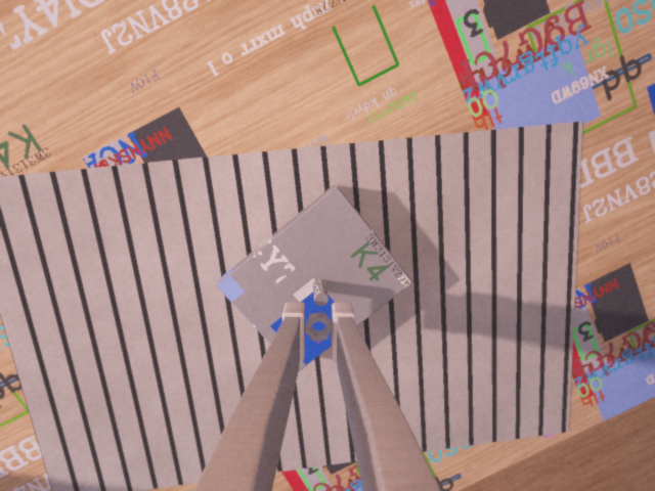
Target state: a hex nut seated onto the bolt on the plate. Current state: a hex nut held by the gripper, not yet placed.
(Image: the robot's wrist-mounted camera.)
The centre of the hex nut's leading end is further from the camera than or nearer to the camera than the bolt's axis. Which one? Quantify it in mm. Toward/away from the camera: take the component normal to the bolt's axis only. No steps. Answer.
13.0 mm further
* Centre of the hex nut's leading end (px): (318, 323)
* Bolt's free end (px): (321, 299)
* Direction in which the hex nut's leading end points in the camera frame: [-0.01, -0.19, 0.98]
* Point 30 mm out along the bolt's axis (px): (324, 323)
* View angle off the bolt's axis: 21 deg
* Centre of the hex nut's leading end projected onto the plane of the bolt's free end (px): (318, 322)
